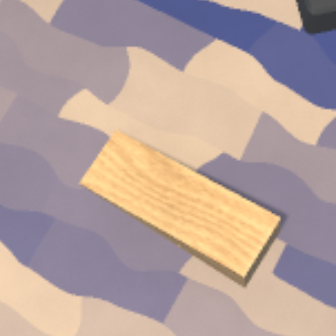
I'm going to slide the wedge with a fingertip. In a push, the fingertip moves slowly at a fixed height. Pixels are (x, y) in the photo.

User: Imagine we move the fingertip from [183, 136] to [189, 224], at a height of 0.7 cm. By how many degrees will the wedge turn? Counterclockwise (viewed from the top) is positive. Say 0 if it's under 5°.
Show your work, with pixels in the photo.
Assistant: In the photo, it goes mostly down.
The center of mass is at [201, 217].
The push's line passes left of the center of mass.
Pushing down, left of the center of mass, turns it counterclockwise.
Answer: 23
